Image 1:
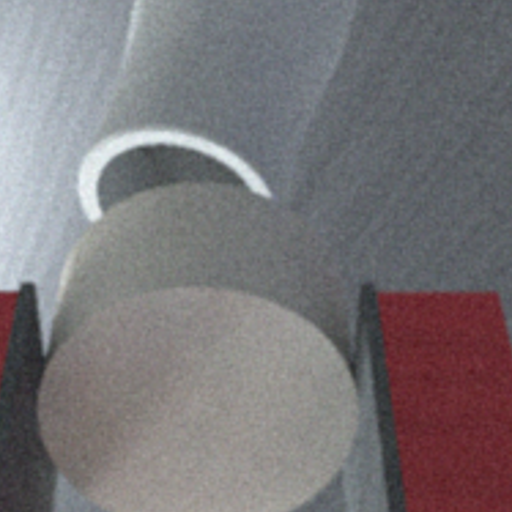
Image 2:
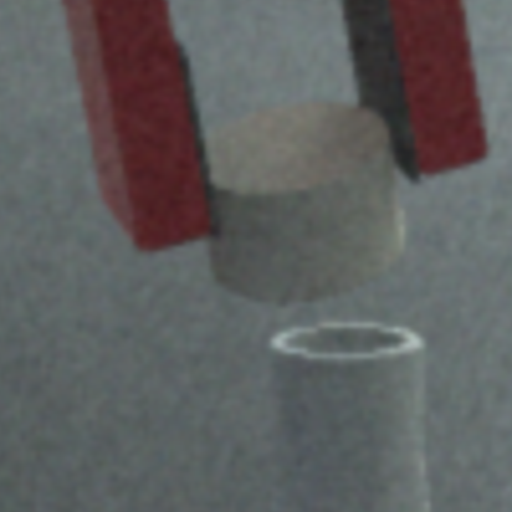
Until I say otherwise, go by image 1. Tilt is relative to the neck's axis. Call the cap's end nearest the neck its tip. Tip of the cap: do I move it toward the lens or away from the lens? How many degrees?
Toward the lens, 17°
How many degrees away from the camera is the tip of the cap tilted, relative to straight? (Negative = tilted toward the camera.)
17°
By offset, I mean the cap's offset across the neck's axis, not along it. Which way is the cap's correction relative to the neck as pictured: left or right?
Left
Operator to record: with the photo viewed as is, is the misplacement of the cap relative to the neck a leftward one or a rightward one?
Rightward
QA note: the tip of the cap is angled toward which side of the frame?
Left
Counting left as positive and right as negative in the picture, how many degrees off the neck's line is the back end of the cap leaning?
-8°
